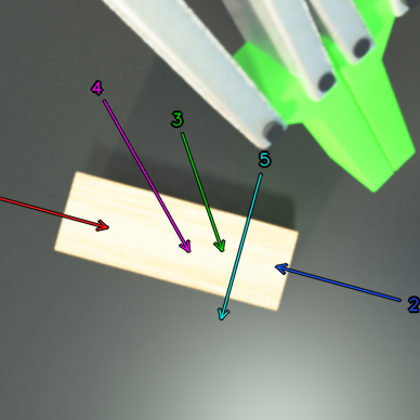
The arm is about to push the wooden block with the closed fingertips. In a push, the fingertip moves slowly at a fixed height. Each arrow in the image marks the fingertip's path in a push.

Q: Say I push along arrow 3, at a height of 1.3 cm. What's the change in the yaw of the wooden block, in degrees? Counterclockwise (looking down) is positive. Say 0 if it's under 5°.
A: -20
